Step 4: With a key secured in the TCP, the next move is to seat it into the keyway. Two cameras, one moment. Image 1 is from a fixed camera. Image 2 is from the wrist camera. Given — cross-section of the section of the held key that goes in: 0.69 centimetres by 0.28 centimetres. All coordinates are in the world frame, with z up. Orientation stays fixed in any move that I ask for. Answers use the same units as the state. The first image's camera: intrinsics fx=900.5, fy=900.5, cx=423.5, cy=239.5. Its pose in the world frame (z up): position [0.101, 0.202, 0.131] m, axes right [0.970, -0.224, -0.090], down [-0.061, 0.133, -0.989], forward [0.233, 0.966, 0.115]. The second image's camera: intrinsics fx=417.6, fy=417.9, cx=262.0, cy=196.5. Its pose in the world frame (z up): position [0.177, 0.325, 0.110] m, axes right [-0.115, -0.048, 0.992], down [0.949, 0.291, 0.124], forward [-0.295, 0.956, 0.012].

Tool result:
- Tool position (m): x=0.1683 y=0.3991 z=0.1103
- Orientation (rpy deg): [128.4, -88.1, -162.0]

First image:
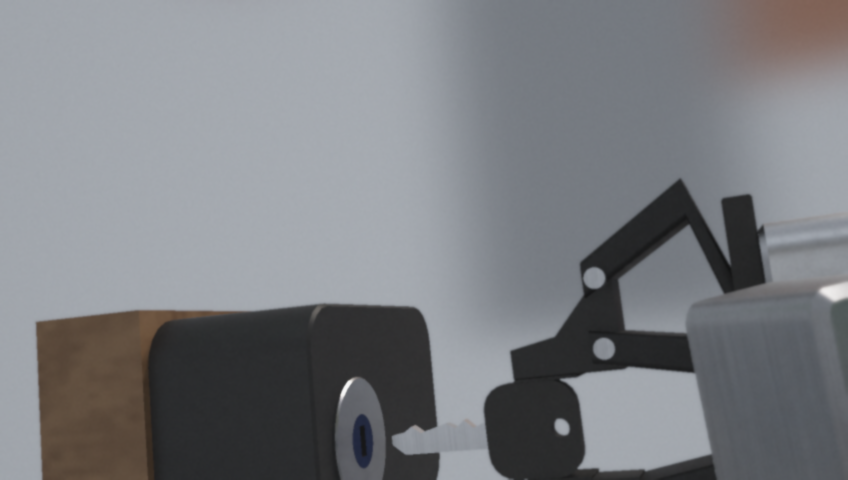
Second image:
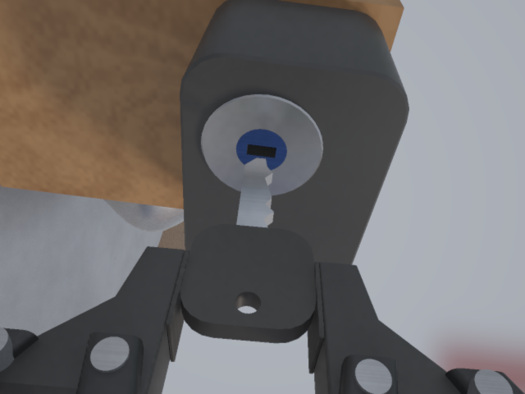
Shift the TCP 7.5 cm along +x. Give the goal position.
x=0.2433 y=0.3991 z=0.1103
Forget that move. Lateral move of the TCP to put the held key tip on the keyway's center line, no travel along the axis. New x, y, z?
x=0.1699 y=0.4018 z=0.1101
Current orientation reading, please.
[128.4, -88.1, -162.0]
